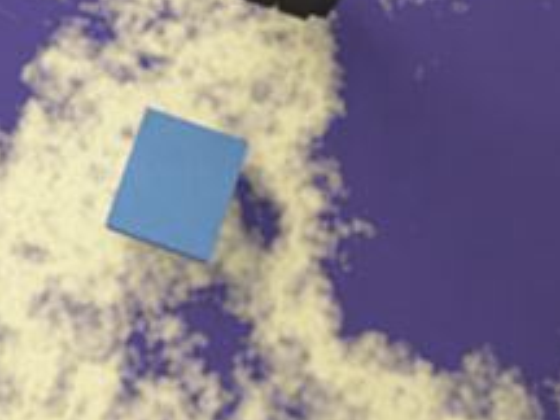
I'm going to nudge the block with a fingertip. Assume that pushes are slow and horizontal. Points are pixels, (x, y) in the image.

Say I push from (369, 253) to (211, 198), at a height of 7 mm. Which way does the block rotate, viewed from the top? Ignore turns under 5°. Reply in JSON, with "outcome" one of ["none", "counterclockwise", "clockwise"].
{"outcome": "none"}
